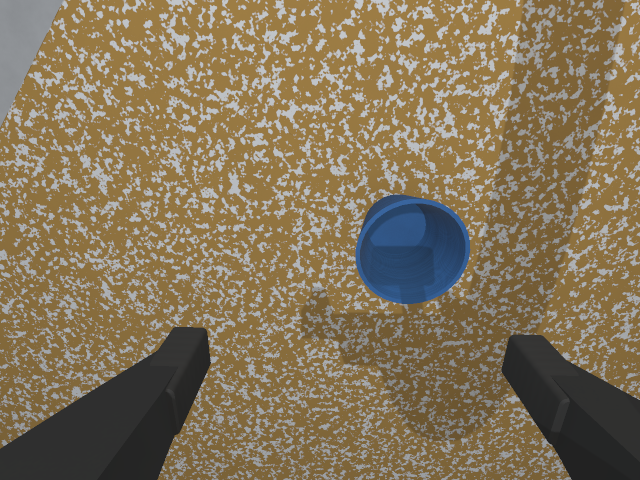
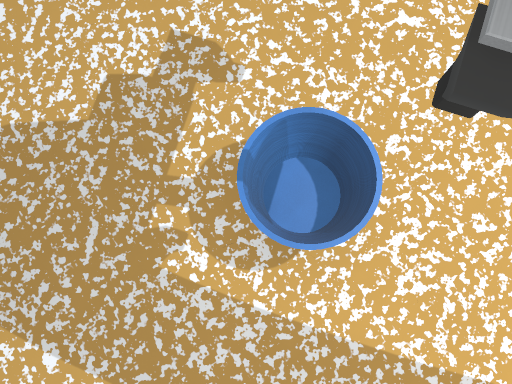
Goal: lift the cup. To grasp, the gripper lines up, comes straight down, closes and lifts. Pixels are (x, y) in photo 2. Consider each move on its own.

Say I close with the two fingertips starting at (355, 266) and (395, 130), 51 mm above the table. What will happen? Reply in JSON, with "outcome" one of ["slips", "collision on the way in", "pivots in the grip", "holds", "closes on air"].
{"outcome": "slips"}

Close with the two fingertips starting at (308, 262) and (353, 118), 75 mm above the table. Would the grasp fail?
Yes.

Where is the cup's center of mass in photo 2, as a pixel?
(304, 188)
